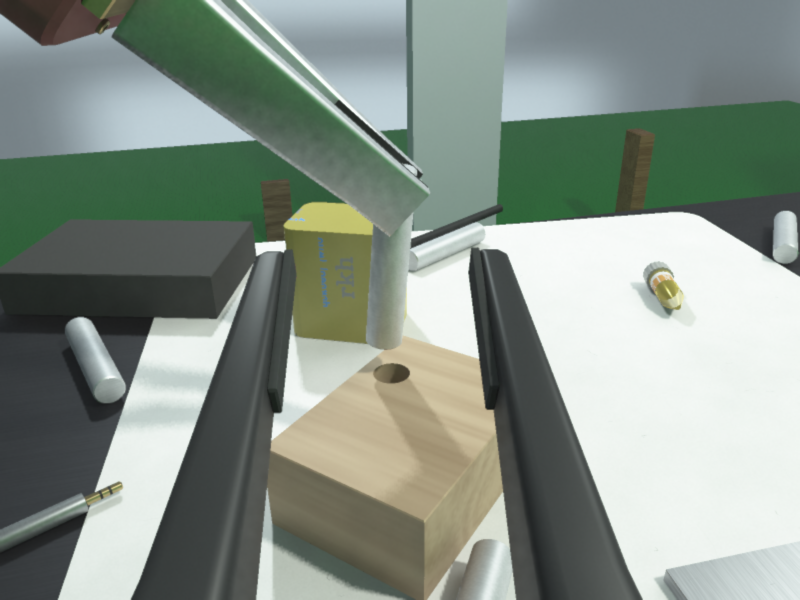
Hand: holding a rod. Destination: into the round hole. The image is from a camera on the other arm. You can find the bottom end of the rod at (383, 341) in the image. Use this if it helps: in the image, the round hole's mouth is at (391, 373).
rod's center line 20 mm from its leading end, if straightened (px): (382, 296)
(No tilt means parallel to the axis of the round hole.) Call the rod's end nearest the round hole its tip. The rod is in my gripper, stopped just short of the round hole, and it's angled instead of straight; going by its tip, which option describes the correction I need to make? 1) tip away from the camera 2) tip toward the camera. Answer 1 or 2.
1
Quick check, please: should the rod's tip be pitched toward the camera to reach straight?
No
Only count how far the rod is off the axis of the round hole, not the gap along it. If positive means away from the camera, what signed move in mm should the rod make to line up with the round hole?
-5 mm
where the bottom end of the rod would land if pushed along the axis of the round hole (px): (384, 367)
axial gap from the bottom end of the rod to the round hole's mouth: 12 mm
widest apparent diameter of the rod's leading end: 33 px
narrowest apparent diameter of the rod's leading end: 16 px
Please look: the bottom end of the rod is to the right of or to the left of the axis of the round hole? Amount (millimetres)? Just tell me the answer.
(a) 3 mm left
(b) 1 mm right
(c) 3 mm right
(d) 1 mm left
a
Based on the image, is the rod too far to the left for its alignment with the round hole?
Yes
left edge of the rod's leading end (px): (367, 340)
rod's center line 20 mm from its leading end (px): (387, 296)
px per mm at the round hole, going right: 2.5
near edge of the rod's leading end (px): (384, 349)
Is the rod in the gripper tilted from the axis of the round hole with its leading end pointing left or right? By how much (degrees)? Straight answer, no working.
left, 5°
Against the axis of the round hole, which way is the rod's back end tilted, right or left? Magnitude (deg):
right, 5°
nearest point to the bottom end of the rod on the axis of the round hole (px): (390, 347)
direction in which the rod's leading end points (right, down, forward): [-0.08, 0.90, 0.42]
